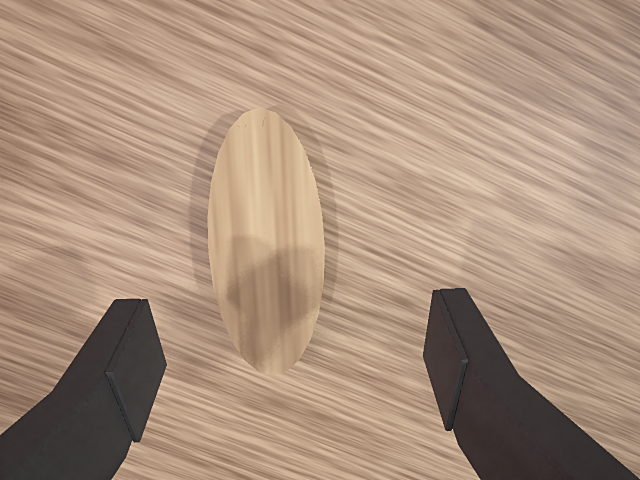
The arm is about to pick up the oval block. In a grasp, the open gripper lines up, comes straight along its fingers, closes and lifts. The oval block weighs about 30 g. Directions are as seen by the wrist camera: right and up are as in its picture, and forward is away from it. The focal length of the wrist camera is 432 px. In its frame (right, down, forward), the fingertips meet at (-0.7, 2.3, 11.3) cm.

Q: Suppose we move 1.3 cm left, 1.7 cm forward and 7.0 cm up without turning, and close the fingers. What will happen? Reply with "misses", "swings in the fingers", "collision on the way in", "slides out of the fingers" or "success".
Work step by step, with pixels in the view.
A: Open fingertips: (136, 86) and (370, 81)
Their height above the table: 3.4 cm
Way in: clear.
Between the pads: nothing. They close 1.6 cm short of it.
Answer: misses

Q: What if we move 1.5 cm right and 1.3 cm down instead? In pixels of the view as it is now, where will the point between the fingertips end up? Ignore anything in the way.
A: (351, 378)

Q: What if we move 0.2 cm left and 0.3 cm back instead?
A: (285, 329)

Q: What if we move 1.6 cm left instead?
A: (230, 328)

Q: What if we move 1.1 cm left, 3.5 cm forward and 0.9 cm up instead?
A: (269, 281)
